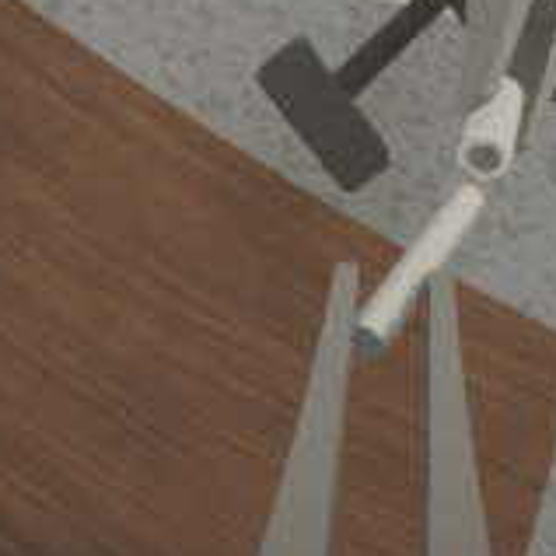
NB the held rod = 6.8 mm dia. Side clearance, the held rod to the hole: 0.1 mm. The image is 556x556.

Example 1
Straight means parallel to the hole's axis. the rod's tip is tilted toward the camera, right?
no

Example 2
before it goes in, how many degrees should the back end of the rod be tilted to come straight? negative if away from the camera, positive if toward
-3°

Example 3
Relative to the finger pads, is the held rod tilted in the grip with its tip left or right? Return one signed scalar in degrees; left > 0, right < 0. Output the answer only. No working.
-22

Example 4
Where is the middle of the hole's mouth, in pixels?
(484, 158)

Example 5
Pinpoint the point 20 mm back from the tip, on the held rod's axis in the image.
(427, 255)

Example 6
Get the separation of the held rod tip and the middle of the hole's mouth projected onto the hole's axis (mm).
15

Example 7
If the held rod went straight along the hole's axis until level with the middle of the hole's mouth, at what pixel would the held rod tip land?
(478, 159)
